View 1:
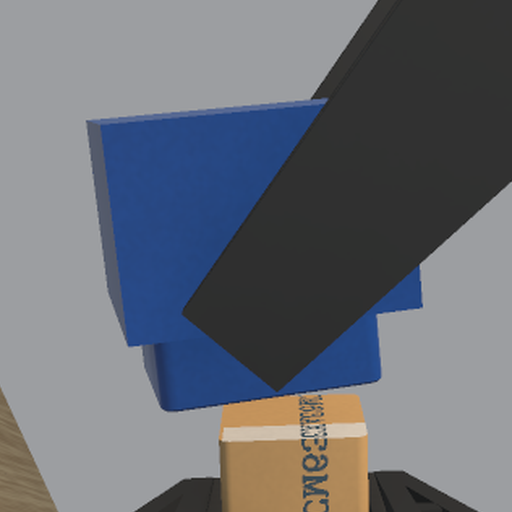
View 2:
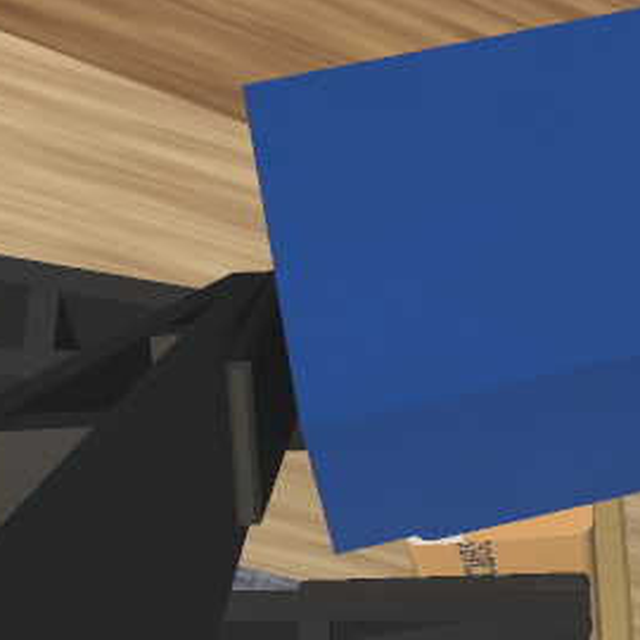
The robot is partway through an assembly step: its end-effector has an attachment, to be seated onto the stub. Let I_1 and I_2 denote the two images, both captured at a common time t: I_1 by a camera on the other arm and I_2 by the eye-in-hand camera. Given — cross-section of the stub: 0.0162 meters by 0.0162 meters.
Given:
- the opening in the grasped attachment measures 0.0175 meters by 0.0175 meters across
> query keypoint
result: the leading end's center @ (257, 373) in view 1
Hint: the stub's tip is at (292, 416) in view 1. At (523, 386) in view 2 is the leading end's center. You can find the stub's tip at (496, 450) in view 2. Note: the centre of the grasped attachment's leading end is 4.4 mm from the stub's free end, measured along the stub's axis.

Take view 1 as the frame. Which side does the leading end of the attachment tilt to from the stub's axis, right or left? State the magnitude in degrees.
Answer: 4 degrees right
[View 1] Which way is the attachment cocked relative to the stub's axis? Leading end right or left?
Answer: right
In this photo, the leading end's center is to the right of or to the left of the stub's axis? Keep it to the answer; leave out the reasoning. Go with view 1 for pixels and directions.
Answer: left
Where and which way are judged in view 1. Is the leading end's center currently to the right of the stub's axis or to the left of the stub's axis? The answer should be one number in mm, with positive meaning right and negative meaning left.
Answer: -3.9
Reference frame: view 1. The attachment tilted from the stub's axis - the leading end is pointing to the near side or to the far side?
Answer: near side
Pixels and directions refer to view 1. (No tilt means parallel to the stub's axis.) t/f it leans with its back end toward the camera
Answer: false
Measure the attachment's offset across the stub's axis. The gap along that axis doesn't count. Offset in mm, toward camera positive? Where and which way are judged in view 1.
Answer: -2.9 mm
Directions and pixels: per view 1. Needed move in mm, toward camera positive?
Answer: 2.9 mm
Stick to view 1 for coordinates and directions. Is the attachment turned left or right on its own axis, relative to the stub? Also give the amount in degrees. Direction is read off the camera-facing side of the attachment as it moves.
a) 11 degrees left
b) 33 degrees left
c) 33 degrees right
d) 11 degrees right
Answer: d
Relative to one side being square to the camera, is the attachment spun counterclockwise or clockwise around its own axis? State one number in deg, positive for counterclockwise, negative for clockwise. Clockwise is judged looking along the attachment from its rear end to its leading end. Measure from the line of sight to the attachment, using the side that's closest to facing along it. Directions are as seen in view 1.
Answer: 9
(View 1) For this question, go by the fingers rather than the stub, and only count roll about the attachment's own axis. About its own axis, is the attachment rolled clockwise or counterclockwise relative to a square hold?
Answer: counterclockwise
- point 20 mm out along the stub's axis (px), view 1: (287, 243)
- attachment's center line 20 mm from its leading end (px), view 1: (239, 200)
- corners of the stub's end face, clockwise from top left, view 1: (224, 398), (358, 393), (368, 436), (218, 442)
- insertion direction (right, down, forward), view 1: [0.02, 0.97, 0.24]
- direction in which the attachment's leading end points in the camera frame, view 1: [0.09, 0.98, 0.20]
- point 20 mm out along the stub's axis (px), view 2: (477, 353)
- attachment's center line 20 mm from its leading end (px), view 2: (518, 266)
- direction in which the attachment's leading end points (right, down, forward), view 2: [0.01, 0.61, 0.79]
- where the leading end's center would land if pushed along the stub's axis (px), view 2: (526, 406)
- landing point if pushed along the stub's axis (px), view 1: (258, 410)
